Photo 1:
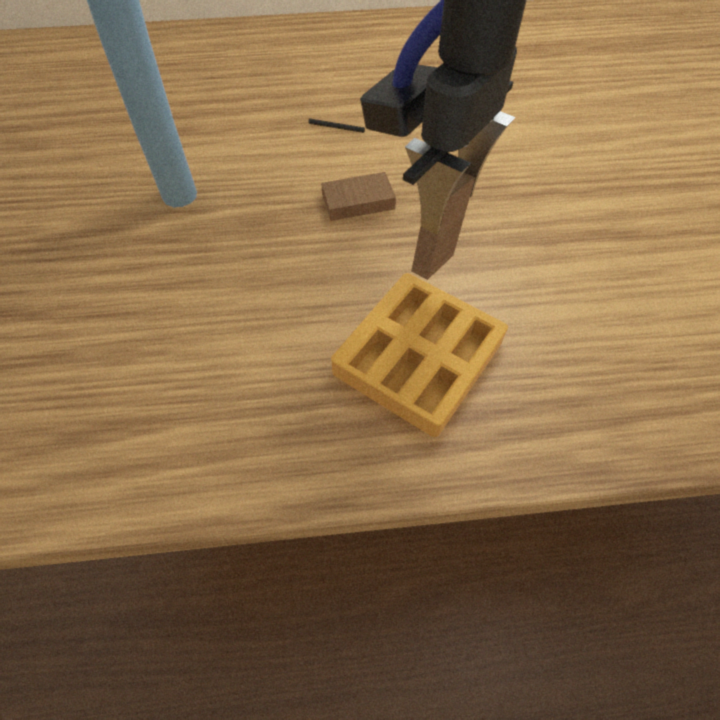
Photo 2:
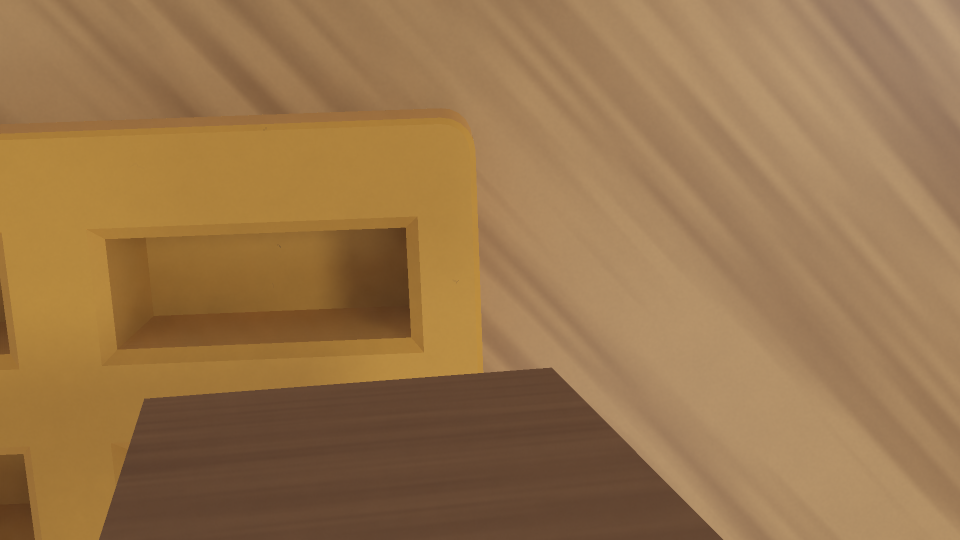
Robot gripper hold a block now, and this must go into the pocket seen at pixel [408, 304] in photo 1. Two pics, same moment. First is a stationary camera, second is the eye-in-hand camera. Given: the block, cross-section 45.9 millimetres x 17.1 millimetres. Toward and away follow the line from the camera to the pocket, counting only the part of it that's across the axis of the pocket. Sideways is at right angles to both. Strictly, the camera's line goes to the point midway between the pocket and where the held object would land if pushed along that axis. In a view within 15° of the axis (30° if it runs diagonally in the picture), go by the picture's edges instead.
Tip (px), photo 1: (432,263)
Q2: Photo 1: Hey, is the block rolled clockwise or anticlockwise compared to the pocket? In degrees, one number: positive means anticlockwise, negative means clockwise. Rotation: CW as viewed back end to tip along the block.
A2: -1
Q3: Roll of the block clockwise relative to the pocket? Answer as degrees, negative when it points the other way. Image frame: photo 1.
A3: 1
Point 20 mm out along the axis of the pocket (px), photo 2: (232,325)
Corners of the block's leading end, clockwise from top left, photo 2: (151,402), (544,372), (545,497), (162,536)
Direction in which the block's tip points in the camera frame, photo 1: [-0.09, 0.64, 0.77]
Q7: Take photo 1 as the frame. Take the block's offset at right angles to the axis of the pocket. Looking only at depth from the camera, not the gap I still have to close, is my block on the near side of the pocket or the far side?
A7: It's on the far side.
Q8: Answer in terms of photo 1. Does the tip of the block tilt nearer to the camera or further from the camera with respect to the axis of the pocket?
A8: Nearer
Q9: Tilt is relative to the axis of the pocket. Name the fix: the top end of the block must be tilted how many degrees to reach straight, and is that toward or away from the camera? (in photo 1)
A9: 10 degrees toward the camera
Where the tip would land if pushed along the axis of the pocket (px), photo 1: (427,296)
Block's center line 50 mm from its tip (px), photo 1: (444,215)
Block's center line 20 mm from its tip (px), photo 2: (378,524)
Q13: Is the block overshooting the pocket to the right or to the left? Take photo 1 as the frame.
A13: right
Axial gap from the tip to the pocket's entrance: 4.57 cm
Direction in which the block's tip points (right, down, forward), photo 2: [-0.21, -0.19, 0.96]
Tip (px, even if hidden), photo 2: (358,452)
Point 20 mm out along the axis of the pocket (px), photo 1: (410,291)
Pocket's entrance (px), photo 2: (258,292)
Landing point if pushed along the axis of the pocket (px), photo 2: (382,342)
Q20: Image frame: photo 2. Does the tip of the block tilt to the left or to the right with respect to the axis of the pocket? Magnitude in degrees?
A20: Left, 9°
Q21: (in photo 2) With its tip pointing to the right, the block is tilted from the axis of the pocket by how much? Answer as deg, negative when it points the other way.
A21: -9
